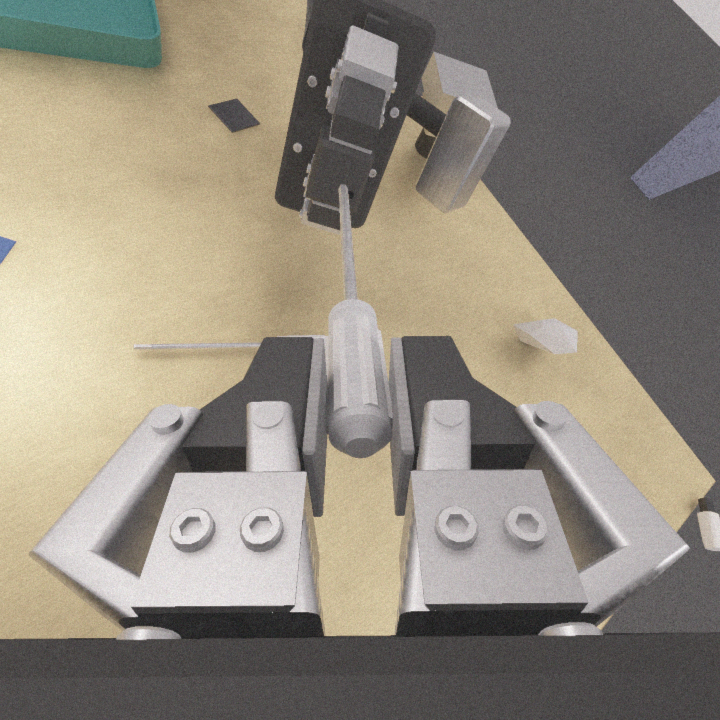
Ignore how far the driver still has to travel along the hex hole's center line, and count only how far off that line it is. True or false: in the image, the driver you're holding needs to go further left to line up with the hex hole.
False
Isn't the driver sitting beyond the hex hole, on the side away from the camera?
No
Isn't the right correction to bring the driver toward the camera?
No
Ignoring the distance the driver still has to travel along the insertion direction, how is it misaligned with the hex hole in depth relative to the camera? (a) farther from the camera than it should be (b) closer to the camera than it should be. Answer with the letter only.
b
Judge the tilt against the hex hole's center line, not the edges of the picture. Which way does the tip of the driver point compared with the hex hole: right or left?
Left
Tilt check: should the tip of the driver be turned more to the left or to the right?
right
